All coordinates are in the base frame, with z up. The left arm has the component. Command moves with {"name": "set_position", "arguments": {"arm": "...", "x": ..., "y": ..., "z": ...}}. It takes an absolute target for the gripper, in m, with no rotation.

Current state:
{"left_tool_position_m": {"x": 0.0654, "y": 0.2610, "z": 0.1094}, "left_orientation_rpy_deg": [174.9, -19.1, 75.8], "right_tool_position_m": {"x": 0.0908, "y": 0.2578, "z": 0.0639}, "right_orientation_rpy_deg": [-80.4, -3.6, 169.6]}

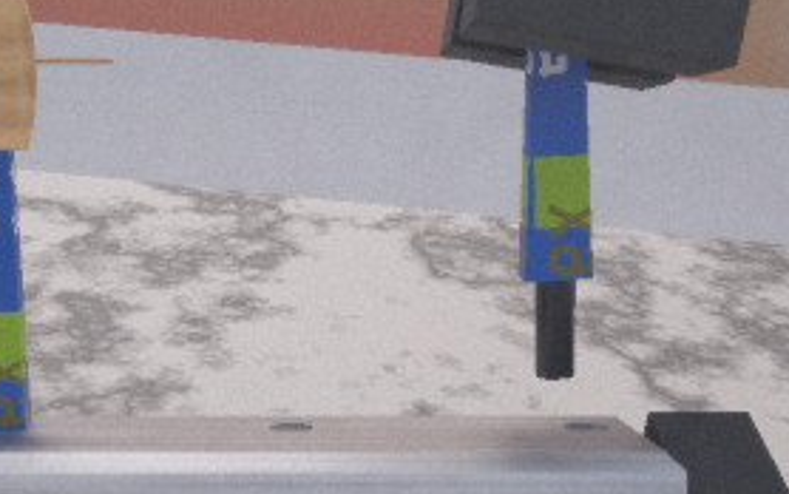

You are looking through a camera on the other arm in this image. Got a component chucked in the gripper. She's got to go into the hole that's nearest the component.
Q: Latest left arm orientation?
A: [174.9, -19.1, 75.8]
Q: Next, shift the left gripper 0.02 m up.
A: {"name": "set_position", "arguments": {"arm": "left", "x": 0.0654, "y": 0.2610, "z": 0.1294}}
